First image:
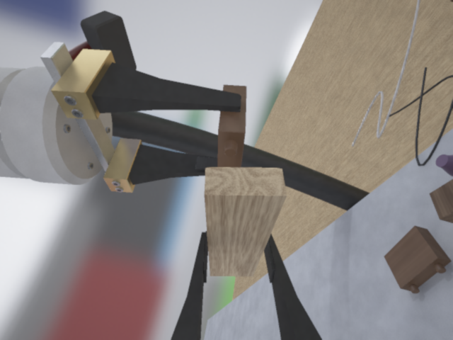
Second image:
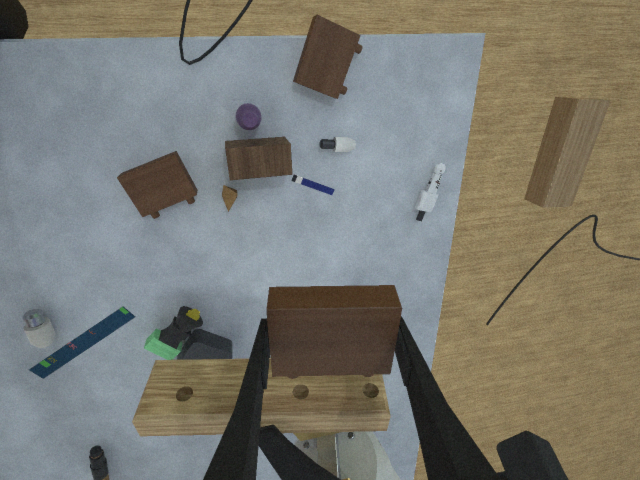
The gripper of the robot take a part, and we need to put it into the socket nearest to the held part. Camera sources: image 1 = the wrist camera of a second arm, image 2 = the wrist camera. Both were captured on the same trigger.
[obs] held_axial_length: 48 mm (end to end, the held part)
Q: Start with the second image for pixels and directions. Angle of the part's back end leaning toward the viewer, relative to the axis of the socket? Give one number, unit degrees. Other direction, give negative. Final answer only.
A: -4
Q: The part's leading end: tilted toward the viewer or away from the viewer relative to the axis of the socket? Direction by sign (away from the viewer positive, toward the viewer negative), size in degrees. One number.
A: -4
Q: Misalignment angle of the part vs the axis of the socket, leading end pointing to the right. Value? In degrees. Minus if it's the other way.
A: 1
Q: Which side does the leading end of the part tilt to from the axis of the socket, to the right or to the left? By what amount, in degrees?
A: Right, 1 degree
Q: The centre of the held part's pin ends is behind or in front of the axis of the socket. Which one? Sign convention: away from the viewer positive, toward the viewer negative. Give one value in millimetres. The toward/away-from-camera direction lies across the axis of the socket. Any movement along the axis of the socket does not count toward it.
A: -1
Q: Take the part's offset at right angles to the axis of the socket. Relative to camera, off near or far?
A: Near
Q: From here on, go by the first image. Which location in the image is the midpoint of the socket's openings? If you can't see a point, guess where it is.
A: (230, 194)
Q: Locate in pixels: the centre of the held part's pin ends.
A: (228, 172)
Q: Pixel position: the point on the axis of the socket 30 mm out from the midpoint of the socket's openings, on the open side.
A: (229, 152)
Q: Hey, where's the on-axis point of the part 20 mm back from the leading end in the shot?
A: (230, 147)
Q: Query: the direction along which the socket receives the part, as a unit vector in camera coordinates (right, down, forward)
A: [0.00, 0.80, -0.60]
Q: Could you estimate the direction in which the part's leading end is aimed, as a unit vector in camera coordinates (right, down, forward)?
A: [-0.07, 0.80, -0.60]
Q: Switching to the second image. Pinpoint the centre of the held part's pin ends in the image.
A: (330, 372)
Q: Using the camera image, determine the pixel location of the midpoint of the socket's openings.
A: (335, 391)
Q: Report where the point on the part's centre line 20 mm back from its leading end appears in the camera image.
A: (331, 343)
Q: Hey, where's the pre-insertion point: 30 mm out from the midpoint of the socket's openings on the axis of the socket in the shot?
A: (338, 354)
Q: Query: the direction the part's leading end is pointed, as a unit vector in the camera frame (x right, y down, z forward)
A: [-0.01, 0.85, 0.53]
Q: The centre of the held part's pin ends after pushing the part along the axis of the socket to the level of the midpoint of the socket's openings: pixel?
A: (328, 392)
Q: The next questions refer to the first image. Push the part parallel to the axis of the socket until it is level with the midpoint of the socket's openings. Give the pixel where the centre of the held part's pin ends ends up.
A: (229, 197)
